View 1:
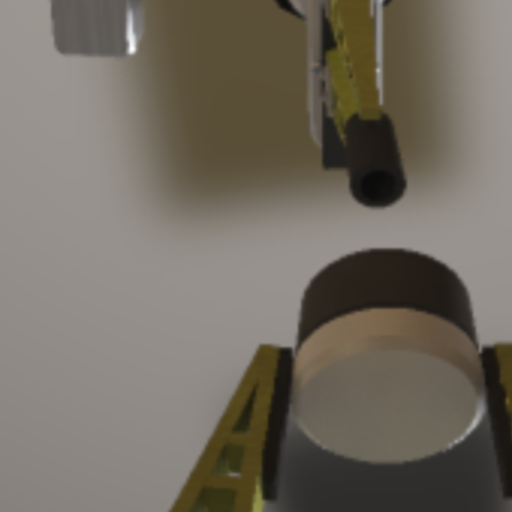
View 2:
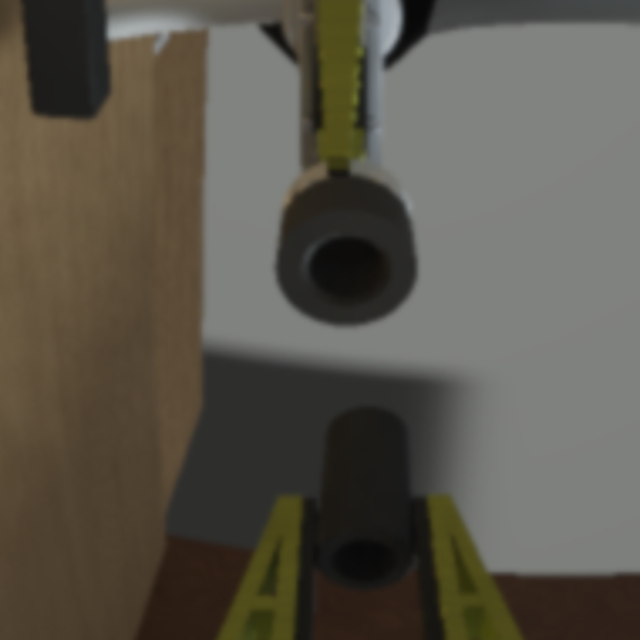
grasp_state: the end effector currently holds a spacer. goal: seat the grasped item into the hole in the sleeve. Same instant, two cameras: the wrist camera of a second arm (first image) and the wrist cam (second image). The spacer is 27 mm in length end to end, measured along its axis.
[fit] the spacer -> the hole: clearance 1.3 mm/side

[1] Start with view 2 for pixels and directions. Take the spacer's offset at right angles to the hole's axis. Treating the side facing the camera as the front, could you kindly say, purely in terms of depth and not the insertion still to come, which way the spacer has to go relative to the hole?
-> Toward the back
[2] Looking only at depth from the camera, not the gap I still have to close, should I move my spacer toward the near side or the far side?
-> Toward the far side.
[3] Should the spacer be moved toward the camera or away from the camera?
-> away from the camera
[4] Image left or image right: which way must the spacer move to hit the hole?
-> Image left
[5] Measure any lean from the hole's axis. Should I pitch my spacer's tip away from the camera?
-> No.
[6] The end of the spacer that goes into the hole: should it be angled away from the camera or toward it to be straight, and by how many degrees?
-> Toward the camera, 4°
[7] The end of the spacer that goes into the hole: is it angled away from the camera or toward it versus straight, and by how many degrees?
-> Away from the camera, 4°
